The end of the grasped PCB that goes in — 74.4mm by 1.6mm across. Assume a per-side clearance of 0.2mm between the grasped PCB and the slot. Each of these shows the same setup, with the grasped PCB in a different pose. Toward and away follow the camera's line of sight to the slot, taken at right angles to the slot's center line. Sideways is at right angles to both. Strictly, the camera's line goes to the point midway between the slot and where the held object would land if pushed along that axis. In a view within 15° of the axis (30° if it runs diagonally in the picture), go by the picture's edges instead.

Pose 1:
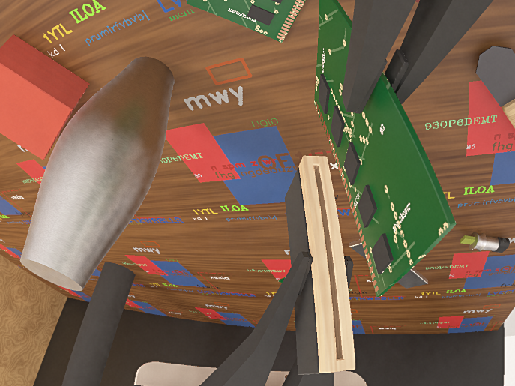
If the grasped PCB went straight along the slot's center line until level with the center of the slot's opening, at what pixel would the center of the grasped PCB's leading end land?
(327, 214)

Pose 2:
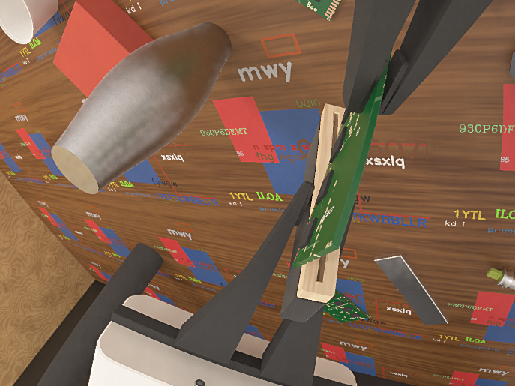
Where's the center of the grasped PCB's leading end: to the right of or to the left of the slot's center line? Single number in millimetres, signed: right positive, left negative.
-3.4
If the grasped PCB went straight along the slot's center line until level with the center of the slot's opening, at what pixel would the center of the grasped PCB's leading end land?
(322, 181)

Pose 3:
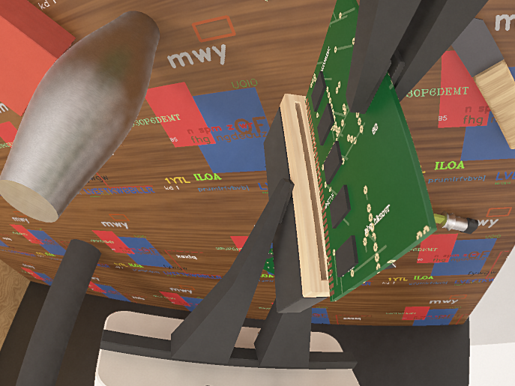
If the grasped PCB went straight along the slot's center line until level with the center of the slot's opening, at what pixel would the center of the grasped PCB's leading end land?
(307, 204)

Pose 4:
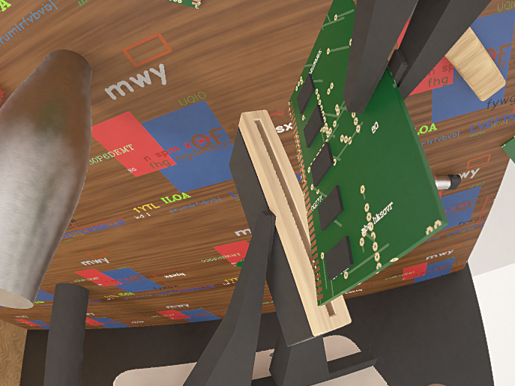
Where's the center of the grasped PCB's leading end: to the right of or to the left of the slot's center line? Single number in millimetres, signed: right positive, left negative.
+0.5
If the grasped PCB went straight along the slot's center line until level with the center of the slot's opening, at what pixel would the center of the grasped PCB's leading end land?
(298, 200)

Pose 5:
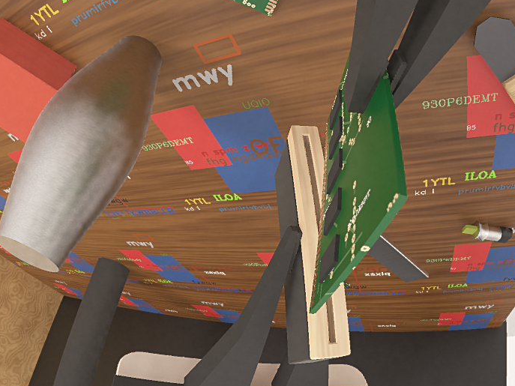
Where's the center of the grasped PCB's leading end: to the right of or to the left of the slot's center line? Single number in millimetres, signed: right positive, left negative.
-3.8
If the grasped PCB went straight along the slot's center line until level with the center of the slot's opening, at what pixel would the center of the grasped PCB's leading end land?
(317, 212)
